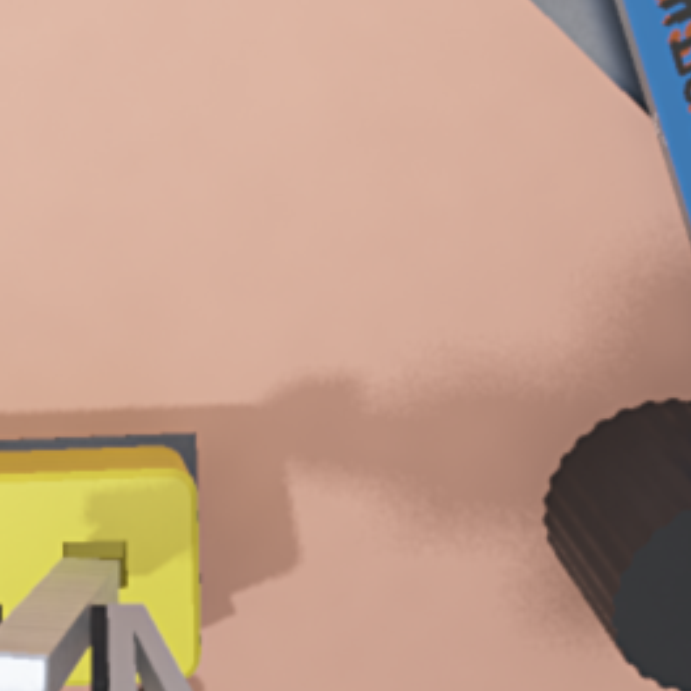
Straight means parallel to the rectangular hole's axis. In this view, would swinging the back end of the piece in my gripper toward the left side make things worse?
Yes
